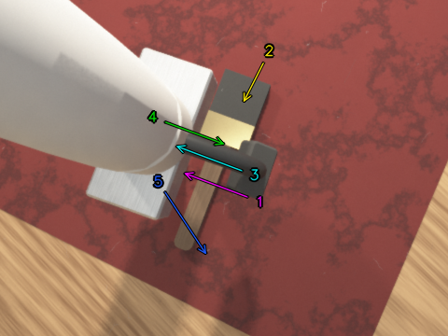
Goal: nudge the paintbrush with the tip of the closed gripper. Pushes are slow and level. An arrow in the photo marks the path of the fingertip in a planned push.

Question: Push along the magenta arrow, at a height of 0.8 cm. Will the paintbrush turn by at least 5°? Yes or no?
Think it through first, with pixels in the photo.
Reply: The push goes from [247, 197] to [185, 173].
In the photo, it goes mostly left.
The center of mass is at [222, 143].
The push's line passes below the center of mass.
Pushing left, below the center of mass, turns it clockwise.
Answer: Yes
